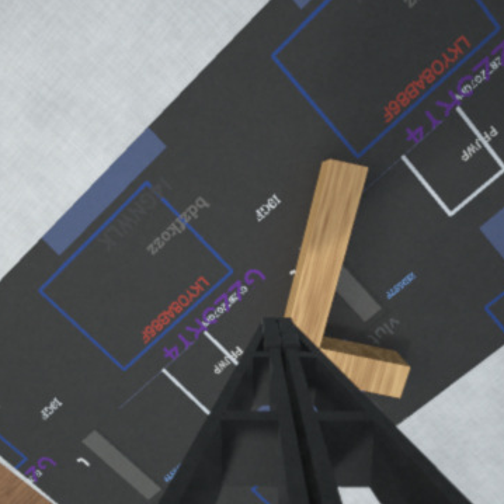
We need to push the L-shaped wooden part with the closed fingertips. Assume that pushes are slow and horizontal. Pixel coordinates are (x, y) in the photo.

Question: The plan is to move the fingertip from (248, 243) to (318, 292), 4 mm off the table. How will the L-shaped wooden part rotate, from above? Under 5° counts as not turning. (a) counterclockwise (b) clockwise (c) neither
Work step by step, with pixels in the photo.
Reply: In the photo, it goes mostly right.
The center of mass is at (328, 301).
The push's line passes through the center of mass.
Pushing right, through the center of mass, slides it with almost no turn.
Answer: c
